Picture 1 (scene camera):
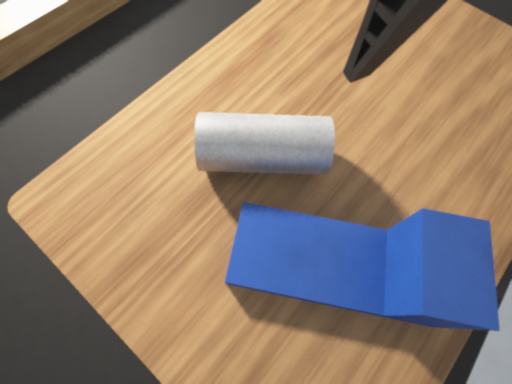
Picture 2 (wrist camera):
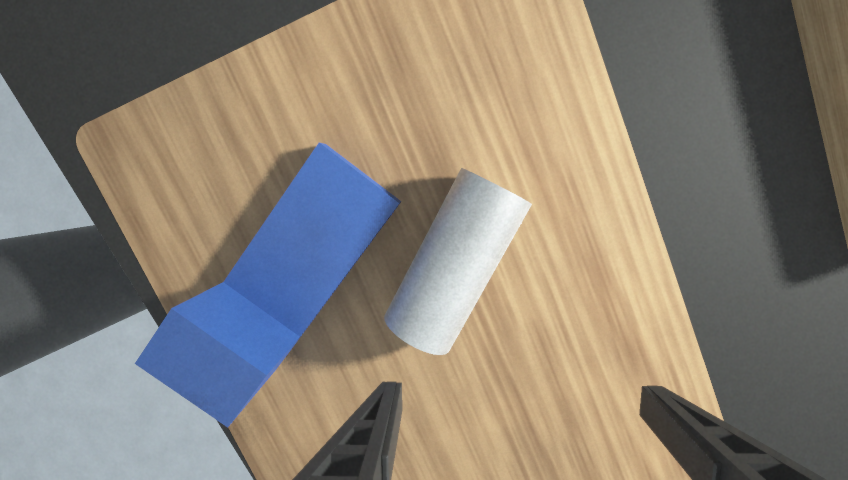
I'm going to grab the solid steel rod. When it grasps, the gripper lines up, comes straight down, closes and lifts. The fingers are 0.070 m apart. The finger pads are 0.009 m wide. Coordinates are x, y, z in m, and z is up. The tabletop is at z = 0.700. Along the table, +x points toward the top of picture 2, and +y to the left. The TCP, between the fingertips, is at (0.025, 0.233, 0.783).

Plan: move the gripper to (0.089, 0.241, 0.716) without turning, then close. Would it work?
No

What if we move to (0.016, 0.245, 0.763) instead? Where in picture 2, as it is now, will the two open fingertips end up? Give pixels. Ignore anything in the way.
(374, 386) and (574, 390)

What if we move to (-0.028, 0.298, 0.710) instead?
(289, 409) and (426, 412)
